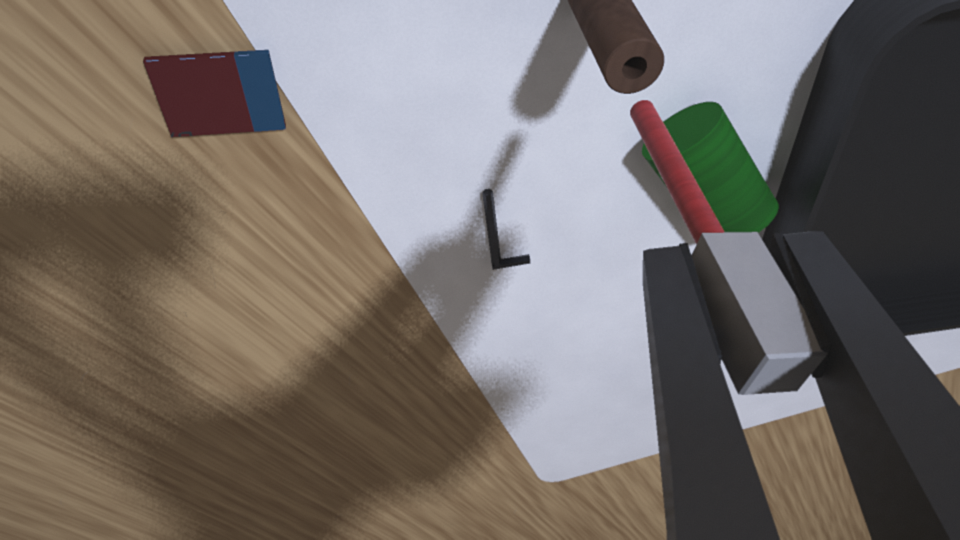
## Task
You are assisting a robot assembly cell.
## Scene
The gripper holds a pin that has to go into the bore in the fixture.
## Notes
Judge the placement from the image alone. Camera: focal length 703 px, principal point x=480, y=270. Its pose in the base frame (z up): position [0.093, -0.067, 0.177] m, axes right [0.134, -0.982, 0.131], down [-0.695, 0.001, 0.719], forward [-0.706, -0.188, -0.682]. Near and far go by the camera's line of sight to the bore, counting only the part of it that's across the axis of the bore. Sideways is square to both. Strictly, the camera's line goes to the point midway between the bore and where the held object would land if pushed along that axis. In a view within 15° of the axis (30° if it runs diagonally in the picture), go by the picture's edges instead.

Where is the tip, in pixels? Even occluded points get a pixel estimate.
x=641, y=110
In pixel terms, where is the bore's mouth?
x=634, y=67
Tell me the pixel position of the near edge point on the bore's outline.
x=629, y=58
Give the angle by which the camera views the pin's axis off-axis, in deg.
40.8°
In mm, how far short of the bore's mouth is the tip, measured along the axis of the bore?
12 mm
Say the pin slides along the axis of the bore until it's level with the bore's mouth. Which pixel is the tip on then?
x=627, y=81
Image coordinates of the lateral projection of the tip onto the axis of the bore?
x=649, y=96
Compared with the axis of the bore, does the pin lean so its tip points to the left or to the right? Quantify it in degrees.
left, 0.7°
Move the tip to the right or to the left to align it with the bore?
right
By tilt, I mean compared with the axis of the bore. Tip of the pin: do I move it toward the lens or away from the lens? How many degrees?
Away from the lens, 1.7°
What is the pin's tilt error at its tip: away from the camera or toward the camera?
The tip is off by 1.7° toward the camera.
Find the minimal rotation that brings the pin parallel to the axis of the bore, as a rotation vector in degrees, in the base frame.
[-2, 1, 0]
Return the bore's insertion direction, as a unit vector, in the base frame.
[0.00, 0.00, -1.00]
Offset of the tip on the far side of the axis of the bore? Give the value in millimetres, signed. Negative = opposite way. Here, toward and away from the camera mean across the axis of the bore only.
2
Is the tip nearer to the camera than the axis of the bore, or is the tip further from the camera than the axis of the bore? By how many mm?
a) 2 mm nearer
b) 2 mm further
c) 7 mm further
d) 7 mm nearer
b
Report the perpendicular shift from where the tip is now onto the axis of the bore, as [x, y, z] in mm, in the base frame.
[3.5, -0.8, 0.0]
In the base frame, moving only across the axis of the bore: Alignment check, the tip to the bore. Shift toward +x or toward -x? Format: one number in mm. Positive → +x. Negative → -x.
4
